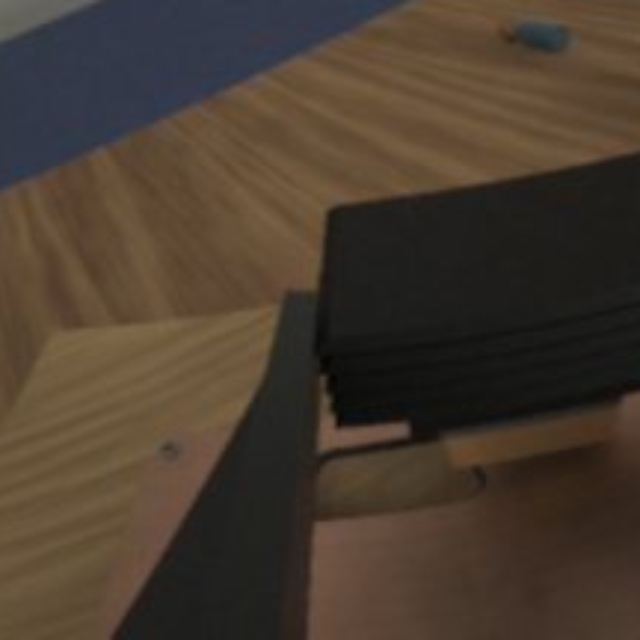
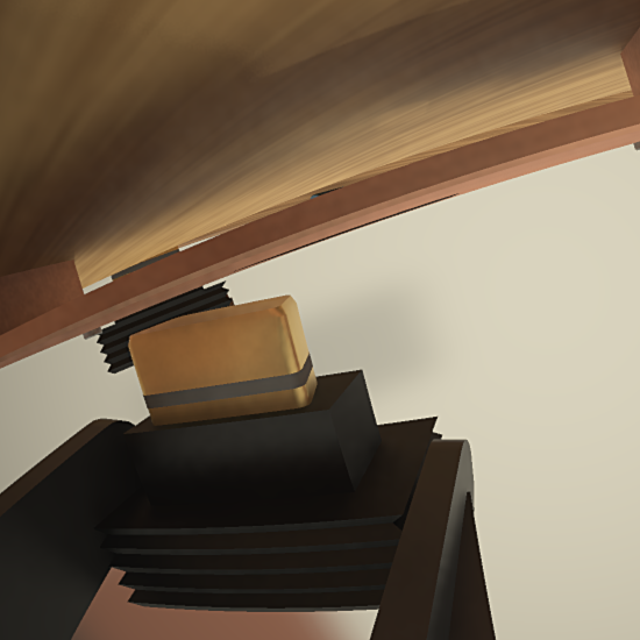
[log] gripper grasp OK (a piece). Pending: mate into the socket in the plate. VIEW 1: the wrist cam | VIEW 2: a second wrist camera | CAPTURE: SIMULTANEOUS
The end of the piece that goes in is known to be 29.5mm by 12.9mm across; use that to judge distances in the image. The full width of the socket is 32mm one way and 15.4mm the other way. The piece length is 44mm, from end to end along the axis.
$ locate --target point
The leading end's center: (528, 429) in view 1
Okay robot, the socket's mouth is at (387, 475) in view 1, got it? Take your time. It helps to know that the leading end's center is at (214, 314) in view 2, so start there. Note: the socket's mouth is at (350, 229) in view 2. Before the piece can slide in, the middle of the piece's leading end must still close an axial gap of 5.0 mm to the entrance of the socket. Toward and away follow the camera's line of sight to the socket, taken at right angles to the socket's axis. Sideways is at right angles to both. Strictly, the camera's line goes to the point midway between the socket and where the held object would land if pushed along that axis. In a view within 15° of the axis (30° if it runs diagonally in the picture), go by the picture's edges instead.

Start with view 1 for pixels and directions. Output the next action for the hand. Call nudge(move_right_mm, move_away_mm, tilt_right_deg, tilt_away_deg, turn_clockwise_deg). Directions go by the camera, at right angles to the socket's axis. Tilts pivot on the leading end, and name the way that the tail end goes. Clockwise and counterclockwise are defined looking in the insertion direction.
nudge(-25.6, 4.2, -7, 1, 0)
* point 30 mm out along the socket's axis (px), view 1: (338, 373)
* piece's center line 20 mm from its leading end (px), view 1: (525, 354)
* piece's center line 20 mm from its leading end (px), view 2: (250, 434)
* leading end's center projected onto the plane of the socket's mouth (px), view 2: (204, 283)
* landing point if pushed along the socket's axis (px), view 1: (532, 444)

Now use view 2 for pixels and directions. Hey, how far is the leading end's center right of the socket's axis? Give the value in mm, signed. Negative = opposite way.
-23.4
